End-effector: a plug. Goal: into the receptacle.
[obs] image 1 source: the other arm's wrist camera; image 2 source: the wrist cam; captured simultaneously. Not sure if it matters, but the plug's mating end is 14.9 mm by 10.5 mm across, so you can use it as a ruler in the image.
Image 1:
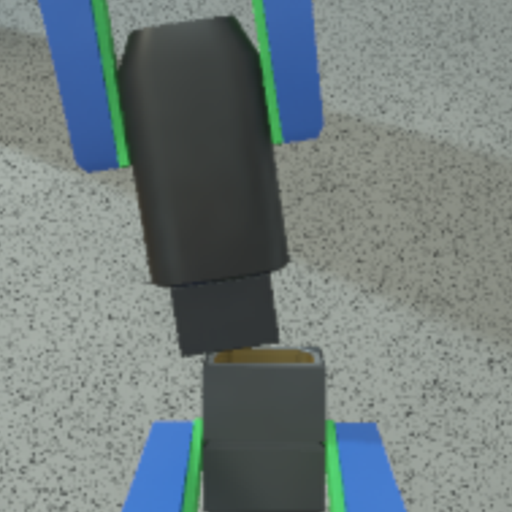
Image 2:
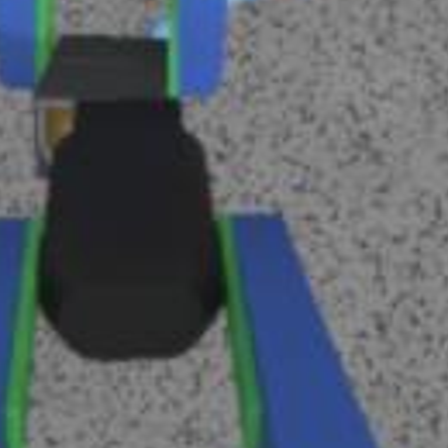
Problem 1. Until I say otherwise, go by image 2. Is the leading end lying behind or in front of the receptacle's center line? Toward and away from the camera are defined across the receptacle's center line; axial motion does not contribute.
in front

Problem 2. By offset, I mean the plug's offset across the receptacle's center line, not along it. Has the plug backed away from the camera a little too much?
No

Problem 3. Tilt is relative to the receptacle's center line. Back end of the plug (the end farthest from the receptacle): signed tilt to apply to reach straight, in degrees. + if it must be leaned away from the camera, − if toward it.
5°

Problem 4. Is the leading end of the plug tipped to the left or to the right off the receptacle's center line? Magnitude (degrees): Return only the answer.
7° left

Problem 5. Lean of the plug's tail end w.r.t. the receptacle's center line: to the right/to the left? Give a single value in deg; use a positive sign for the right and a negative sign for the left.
7

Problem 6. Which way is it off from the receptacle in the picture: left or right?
Right

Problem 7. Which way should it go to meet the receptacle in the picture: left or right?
Left
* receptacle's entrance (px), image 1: [264, 355]
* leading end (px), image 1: [231, 342]
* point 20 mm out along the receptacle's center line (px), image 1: [264, 228]
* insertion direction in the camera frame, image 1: [0.00, 0.99, 0.11]
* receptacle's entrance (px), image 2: [96, 141]
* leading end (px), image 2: [128, 132]
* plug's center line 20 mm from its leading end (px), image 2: [129, 198]
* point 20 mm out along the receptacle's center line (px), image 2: [72, 212]
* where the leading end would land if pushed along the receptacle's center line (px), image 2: [130, 123]
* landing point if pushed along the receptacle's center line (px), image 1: [231, 359]

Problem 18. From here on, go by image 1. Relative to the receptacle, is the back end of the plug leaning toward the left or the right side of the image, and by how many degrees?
Toward the left side, 8 degrees

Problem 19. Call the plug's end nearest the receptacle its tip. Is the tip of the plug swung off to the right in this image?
Yes.

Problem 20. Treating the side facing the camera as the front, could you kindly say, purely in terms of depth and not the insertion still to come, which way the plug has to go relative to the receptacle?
Toward the back

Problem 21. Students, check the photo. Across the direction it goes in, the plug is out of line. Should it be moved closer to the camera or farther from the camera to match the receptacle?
Farther

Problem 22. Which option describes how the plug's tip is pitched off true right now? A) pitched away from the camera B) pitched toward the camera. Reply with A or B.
A
